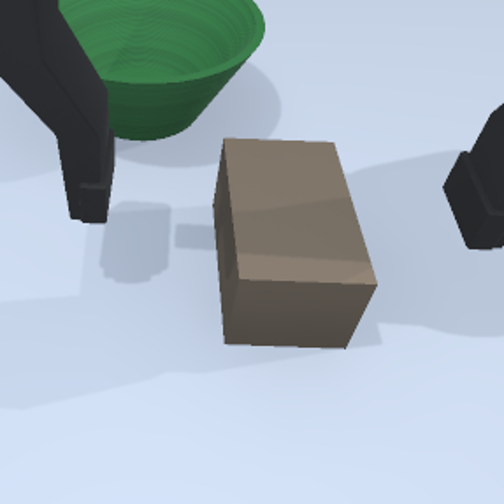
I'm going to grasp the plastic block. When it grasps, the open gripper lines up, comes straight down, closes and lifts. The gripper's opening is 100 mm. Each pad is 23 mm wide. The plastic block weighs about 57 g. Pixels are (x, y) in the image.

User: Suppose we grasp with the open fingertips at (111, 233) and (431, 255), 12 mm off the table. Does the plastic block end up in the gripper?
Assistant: Yes.
